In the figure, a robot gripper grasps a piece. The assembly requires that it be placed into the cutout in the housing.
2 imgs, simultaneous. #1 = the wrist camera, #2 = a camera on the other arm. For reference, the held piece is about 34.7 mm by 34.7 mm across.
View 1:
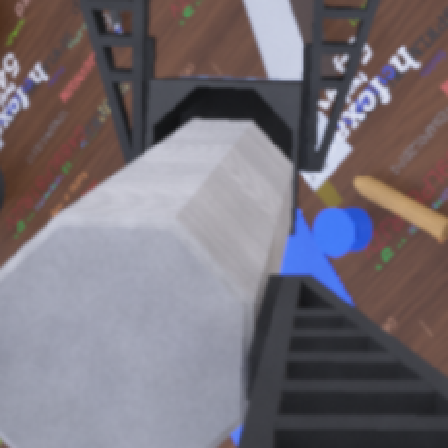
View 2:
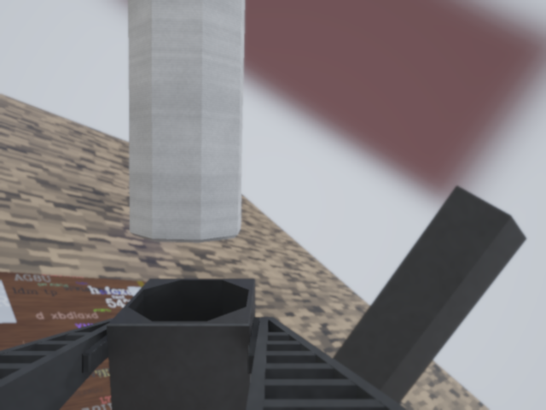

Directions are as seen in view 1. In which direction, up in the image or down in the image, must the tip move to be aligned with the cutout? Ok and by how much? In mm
up, 6.3 mm
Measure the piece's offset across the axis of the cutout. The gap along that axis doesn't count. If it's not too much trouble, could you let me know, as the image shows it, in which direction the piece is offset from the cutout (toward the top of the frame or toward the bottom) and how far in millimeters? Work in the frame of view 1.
Toward the bottom of the frame, 6.3 mm
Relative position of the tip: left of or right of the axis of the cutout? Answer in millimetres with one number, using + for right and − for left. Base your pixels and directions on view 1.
1.6
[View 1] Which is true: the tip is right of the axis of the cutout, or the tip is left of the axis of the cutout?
right
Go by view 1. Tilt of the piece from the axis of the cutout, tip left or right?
right
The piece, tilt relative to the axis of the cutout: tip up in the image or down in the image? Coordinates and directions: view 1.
up
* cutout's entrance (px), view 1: (222, 157)
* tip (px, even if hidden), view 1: (221, 190)
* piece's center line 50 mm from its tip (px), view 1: (189, 238)
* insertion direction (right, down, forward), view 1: [-0.03, 0.04, 1.00]
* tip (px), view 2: (188, 233)
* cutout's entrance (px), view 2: (191, 297)
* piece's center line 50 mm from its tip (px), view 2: (188, 83)
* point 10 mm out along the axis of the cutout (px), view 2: (190, 268)
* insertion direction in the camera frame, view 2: [0.00, 0.99, 0.15]
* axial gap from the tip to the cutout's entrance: 20.5 mm
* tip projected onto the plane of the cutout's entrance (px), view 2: (189, 291)
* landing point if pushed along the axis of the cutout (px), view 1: (228, 180)
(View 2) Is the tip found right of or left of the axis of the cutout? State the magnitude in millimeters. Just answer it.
left, 0.6 mm
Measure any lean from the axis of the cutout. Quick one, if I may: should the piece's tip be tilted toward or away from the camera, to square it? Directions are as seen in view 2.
Away
